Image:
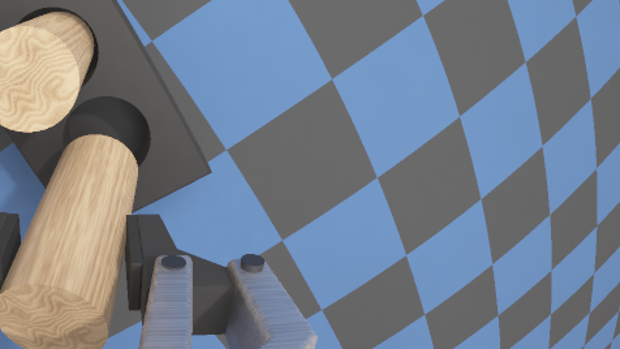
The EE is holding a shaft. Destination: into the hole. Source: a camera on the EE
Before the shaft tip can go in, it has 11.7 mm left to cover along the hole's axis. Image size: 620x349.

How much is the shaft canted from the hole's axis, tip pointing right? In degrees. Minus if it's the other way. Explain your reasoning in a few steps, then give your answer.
Tip at (98, 169)
50 mm back along its center line: (58, 299)
If it were straight, that would be at (86, 270)
The difference has a component of 26.7 px left
At about 5.11 px/mm, that's 26.7 / 5.11 = 5.2 mm
Its tail end leans asin(5.2 / 50) = 6° that way, so its tip points right
Answer: 6
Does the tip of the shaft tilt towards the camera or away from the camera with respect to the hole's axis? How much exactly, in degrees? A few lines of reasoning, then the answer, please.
Tip at (98, 169)
50 mm back along its center line: (58, 299)
If it were straight, that would be at (86, 270)
The difference has a component of 35.0 px away from the camera
At about 4.04 px/mm, that's 35.0 / 4.04 = 8.7 mm
Its tail end leans asin(8.7 / 50) = 10° that way, so its tip points towards the camera
Answer: 10° towards
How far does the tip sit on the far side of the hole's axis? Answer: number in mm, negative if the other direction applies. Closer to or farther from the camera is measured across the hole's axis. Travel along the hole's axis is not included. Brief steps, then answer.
Tip at (98, 169), hole at (106, 139)
Gap along the axis ≈ 11.7 mm
Pushed straight in, it lands at (100, 155)
Its miss has a component of 16.7 px away from the camera
Scale that way ≈ 3.06 px/mm
Offset = 16.7 / 3.06 = 5.5 mm
Answer: 5.5
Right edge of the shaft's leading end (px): (137, 176)
